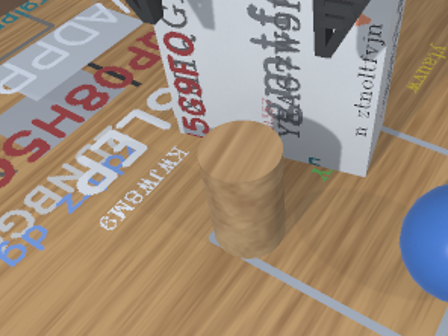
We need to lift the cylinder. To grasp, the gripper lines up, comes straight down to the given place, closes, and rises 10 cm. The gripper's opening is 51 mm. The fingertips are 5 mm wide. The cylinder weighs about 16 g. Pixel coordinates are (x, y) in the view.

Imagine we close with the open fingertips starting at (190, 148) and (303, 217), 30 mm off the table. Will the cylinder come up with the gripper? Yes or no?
Yes
